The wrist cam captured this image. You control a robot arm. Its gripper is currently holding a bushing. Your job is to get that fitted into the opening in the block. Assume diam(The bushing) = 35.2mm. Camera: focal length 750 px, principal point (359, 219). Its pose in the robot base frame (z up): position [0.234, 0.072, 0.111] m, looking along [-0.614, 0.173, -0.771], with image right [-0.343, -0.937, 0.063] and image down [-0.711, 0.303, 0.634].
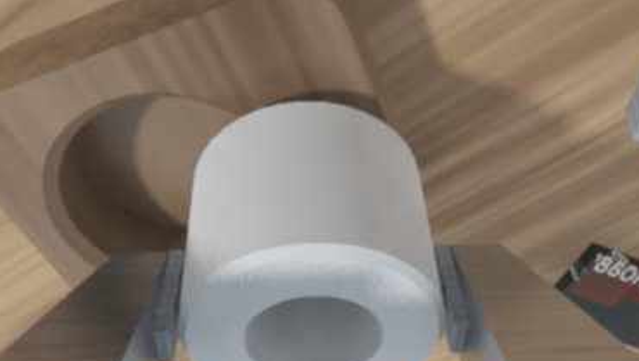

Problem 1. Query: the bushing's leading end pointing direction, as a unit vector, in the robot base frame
[0.11, -0.03, -0.99]
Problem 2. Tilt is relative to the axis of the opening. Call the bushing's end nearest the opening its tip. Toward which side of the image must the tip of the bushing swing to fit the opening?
Right
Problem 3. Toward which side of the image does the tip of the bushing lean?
Left
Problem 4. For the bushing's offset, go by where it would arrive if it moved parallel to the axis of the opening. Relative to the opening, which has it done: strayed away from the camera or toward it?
toward
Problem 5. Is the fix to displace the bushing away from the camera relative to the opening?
Yes
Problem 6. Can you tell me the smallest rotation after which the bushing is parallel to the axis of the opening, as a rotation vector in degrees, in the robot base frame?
[1, 6, 0]
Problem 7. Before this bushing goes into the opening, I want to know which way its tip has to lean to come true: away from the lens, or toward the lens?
Away from the lens
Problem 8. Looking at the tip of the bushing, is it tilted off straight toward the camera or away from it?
Toward
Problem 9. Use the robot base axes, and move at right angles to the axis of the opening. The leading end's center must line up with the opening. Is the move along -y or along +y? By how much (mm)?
21.6 mm +y
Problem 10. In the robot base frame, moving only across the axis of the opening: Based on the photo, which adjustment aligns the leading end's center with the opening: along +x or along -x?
+x
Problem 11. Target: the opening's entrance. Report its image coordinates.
(175, 203)
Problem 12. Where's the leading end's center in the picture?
(307, 192)
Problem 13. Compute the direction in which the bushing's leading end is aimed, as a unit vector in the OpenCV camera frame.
[-0.08, -0.72, 0.69]
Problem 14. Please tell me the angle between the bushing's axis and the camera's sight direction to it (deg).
44
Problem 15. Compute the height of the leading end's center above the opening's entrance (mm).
3.2
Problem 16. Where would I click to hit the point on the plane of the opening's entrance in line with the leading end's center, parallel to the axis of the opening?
(307, 179)
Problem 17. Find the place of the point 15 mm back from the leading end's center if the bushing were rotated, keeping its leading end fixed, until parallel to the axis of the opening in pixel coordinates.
(308, 256)
